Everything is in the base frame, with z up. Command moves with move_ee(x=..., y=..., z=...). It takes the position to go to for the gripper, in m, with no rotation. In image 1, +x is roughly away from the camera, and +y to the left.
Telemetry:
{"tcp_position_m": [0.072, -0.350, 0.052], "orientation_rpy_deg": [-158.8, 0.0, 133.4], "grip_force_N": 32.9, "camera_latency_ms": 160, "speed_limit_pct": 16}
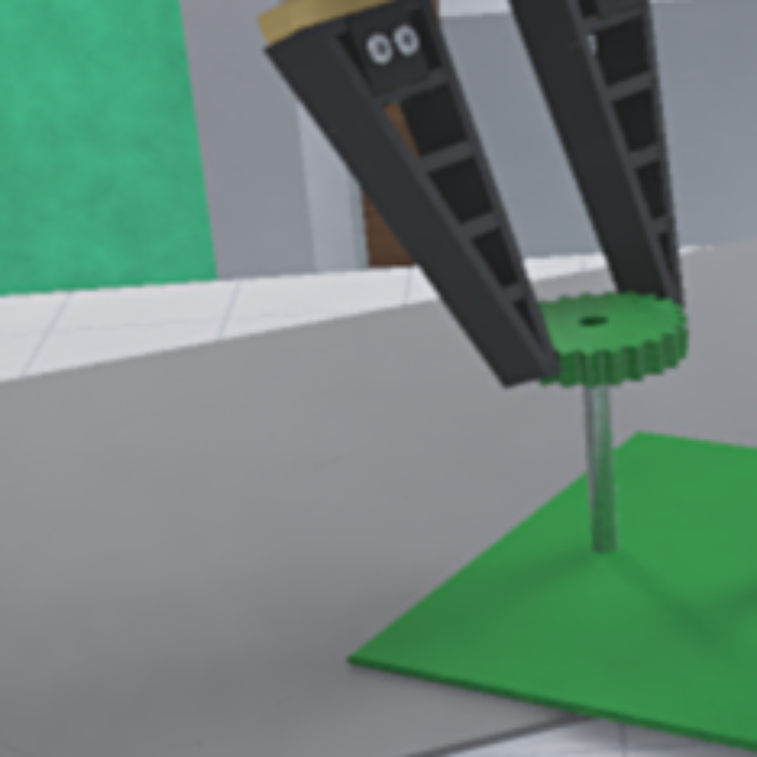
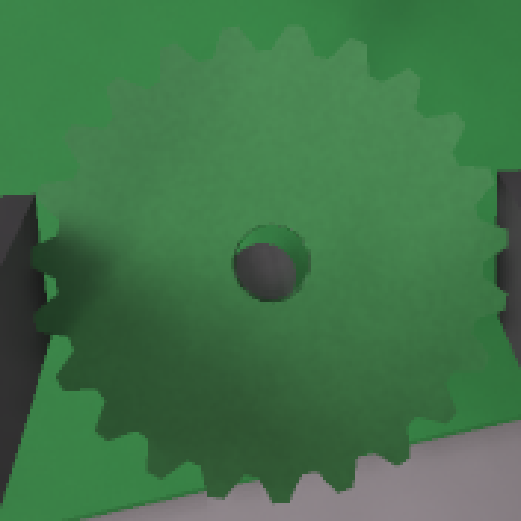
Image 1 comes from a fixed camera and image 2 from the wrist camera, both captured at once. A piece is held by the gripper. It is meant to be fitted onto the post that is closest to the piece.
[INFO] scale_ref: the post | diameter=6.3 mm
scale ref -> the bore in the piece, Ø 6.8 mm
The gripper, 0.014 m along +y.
move_ee(x=0.072, y=-0.336, z=0.052)
